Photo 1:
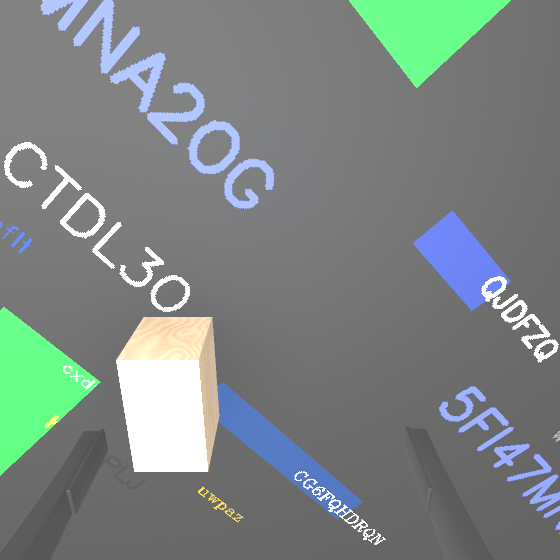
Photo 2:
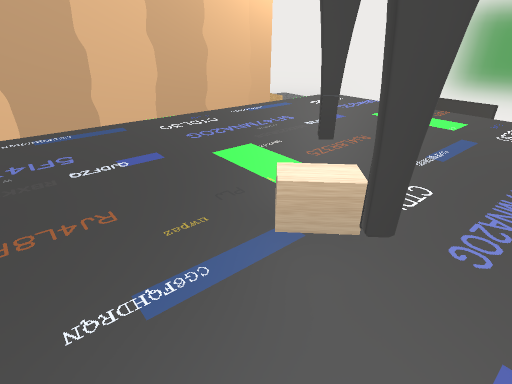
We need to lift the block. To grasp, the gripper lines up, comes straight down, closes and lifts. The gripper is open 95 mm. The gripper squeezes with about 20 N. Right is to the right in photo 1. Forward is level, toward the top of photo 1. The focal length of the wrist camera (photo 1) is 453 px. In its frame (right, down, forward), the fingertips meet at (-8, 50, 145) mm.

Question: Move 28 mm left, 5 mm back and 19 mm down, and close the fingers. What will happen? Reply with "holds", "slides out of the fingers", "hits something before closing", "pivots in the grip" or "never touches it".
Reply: holds

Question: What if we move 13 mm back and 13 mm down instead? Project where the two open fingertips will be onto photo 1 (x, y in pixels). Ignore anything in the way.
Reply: (124, 444) and (391, 442)

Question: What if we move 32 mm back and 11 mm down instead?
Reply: (129, 488) and (387, 486)

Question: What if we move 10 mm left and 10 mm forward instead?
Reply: (70, 412) and (375, 410)

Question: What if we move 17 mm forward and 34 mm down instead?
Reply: (132, 339) and (385, 337)

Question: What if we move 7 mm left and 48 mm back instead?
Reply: (106, 545) and (371, 544)
